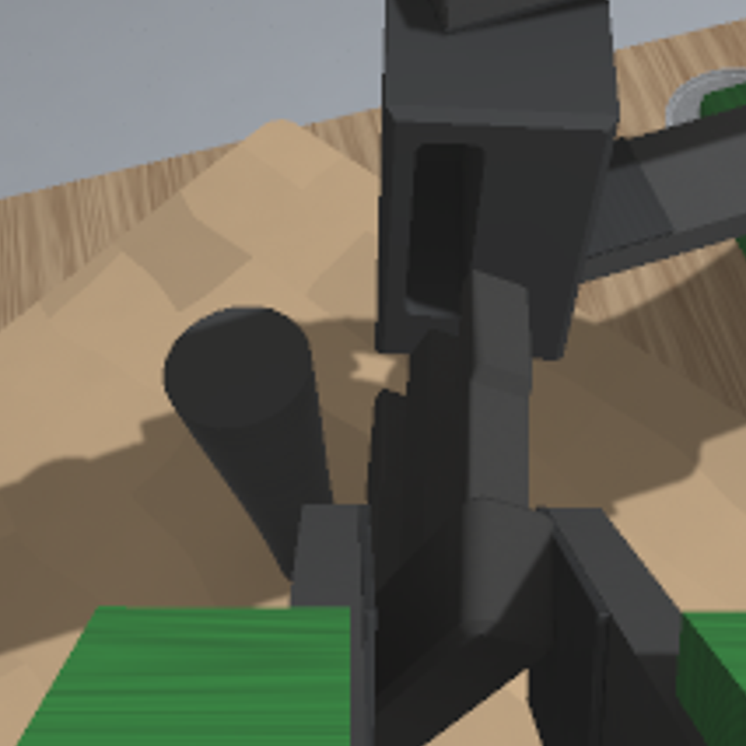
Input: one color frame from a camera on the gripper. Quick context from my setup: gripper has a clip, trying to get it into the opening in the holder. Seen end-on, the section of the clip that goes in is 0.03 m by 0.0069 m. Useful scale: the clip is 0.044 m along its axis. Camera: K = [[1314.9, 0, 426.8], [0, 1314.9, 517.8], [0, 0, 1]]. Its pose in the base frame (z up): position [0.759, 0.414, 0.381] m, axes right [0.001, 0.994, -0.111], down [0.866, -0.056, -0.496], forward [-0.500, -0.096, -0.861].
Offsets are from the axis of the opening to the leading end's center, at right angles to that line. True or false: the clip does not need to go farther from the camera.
False
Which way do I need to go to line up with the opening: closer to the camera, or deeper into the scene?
Deeper into the scene.
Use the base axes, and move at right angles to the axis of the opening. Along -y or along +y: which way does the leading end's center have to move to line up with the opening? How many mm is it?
0.9 mm -y
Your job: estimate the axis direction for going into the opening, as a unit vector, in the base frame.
[-1.00, 0.00, -0.02]
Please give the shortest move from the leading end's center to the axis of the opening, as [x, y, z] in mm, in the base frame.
[0.1, -0.9, -5.4]
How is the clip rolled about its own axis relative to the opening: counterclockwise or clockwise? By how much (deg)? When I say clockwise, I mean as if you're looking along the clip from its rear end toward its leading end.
21.8 deg clockwise
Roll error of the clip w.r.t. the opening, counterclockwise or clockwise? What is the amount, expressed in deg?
21.8 deg clockwise
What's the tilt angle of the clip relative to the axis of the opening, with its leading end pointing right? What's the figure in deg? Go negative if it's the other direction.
1.7
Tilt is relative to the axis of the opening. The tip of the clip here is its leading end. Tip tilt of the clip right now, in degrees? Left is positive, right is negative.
-1.7°
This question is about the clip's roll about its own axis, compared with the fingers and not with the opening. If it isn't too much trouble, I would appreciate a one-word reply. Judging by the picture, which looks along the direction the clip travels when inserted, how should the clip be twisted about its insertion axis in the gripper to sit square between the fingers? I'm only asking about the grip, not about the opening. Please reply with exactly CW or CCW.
CCW
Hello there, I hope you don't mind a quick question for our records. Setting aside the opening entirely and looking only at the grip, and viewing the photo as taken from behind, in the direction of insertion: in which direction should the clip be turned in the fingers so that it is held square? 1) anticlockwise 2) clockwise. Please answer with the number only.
1
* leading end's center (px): x=446, y=348
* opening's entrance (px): x=442, y=236
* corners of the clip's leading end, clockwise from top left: x=472, y=268, x=529, y=288, x=423, y=416, x=373, y=401
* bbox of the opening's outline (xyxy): [404, 142, 486, 317]
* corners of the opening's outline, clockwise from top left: x=416, y=142, x=486, y=145, x=464, y=317, x=404, y=315
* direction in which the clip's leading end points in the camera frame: [0.03, -0.86, 0.51]
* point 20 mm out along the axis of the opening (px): x=443, y=360
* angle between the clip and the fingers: 45.0 deg
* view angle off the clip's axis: 51.8 deg
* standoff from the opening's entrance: 22.4 mm
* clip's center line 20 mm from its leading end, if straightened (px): x=447, y=494
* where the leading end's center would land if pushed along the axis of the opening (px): x=445, y=206
